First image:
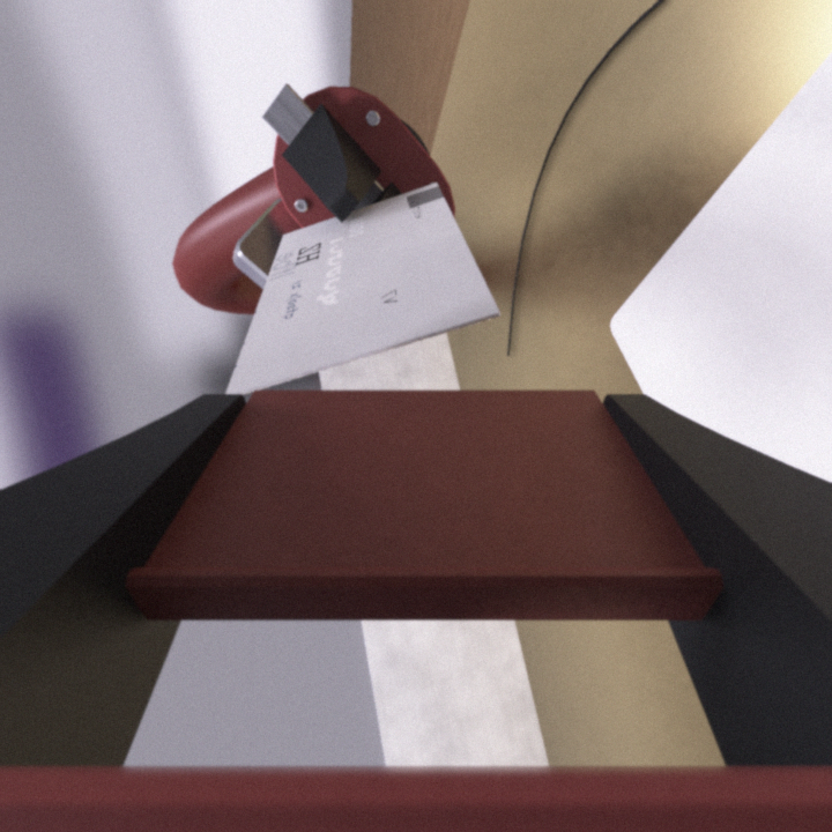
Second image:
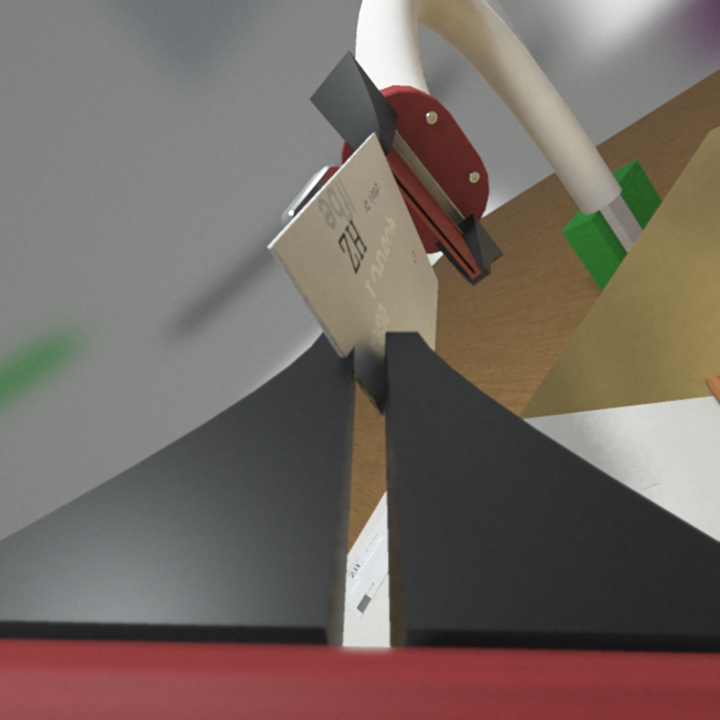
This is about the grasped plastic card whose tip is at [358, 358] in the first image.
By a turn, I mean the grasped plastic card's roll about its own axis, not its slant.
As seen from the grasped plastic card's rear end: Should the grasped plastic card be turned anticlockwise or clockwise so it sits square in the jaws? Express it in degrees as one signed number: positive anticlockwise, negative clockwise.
-28
